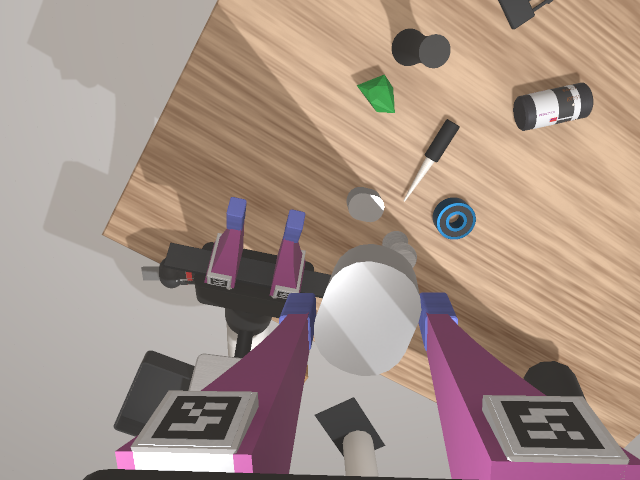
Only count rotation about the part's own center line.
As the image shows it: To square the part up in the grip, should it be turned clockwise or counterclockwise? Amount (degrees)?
counterclockwise, 21 deg
